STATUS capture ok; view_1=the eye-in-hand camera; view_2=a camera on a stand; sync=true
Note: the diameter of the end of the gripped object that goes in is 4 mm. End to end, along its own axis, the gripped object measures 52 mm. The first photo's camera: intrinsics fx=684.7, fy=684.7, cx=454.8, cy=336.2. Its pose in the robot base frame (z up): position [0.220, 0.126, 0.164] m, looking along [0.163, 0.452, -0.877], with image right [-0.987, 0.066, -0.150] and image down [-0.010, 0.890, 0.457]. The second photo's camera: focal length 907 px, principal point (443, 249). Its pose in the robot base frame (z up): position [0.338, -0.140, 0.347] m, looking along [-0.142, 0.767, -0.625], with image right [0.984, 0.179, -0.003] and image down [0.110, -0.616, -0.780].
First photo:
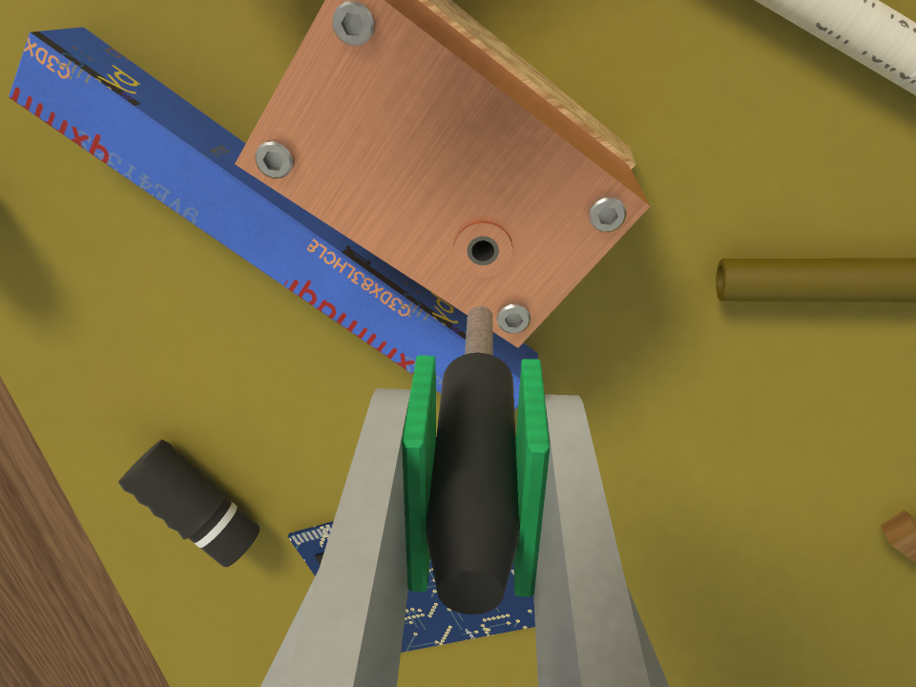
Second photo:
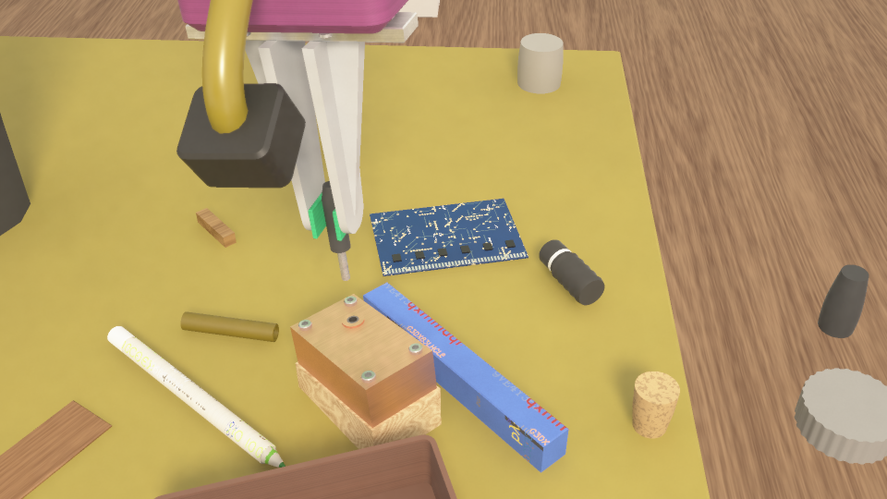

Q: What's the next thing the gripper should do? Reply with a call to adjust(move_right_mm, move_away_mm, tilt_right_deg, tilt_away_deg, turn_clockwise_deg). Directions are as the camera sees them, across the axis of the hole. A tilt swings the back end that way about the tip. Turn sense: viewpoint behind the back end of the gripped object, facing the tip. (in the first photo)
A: adjust(0.1, 0.0, 0, 0, 0)
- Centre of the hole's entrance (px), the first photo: (482, 250)
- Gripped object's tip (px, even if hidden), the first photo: (480, 315)
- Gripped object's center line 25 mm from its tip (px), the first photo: (476, 414)
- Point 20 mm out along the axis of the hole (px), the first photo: (481, 302)
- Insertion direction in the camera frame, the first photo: [0.05, -0.53, 0.85]
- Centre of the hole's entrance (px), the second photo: (352, 319)
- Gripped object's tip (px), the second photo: (346, 279)
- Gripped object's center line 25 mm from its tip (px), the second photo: (338, 234)
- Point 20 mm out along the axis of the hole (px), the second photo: (347, 286)
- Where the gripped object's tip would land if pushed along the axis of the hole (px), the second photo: (353, 319)
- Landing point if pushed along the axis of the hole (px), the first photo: (482, 250)
